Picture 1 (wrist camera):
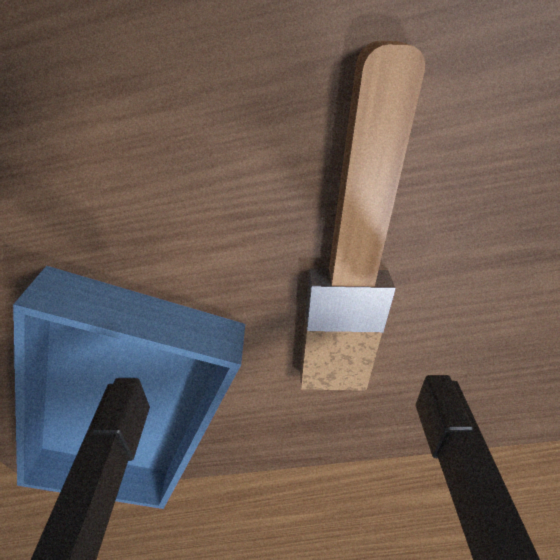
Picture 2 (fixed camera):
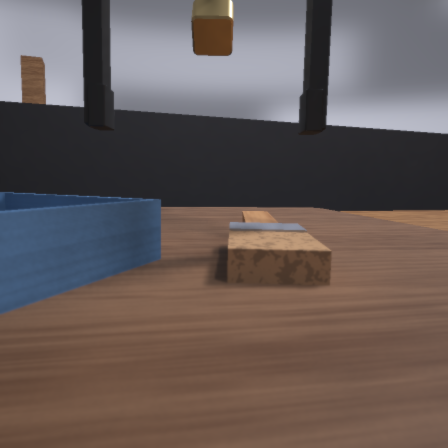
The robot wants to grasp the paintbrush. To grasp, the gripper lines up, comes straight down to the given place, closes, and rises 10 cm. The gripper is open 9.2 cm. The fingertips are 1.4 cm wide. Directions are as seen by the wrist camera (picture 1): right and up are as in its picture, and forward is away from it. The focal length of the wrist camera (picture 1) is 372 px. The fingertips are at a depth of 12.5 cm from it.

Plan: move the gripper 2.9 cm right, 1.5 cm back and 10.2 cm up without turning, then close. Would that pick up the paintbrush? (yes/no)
yes

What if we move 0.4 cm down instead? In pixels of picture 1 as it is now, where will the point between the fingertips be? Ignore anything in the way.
(282, 402)

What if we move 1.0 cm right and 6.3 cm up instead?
(312, 203)

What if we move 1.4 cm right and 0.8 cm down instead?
(323, 414)
